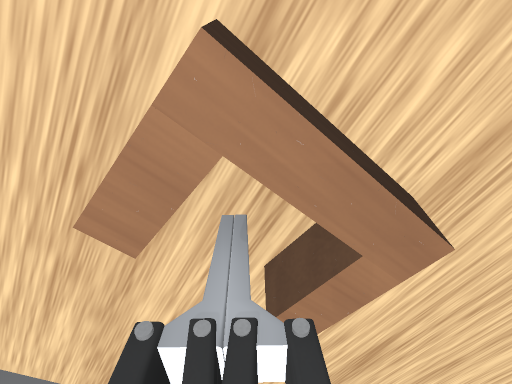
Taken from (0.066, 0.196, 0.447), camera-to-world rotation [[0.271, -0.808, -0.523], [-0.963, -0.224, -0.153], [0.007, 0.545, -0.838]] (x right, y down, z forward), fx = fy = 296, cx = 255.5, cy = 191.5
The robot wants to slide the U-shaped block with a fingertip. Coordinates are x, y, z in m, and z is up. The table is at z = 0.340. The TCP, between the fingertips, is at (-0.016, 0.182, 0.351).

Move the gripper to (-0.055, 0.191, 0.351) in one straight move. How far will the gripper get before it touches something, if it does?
All the way
